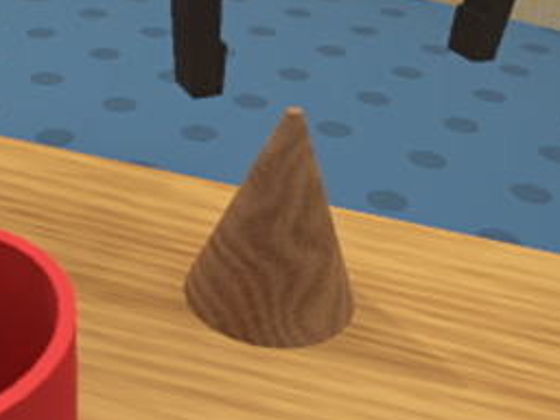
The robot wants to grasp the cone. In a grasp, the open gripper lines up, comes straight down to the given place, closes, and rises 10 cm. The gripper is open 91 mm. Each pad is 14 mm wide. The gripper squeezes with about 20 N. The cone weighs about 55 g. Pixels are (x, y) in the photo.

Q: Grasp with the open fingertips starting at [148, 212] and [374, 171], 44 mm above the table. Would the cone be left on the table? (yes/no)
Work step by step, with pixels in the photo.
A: Way in: clear.
The fingers overlap it by 32 mm from their tips.
Width at the pads: 29 mm
Once gripped, the pads press on it about 20° from head-on.
Weight: about 55 g
Center of mass: [275, 247], 2 mm horizontally from the middle of where it's gripped
The pads can hold that.
Answer: no
